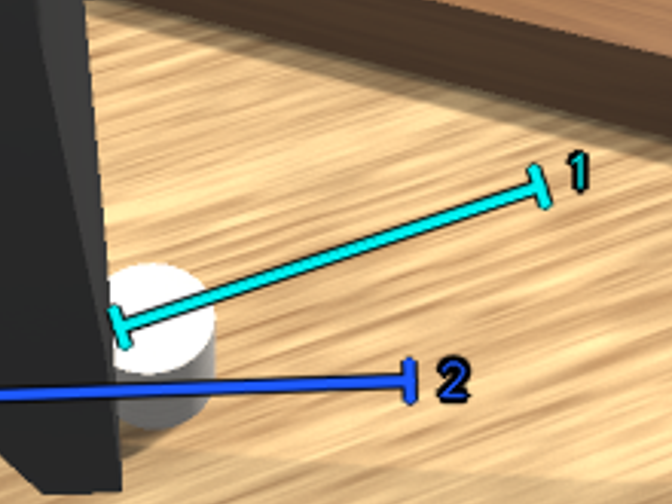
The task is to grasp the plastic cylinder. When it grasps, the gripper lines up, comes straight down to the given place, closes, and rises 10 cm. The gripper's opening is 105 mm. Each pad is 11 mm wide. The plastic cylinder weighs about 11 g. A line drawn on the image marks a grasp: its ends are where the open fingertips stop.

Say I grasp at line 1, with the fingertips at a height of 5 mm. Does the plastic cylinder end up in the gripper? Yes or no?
No
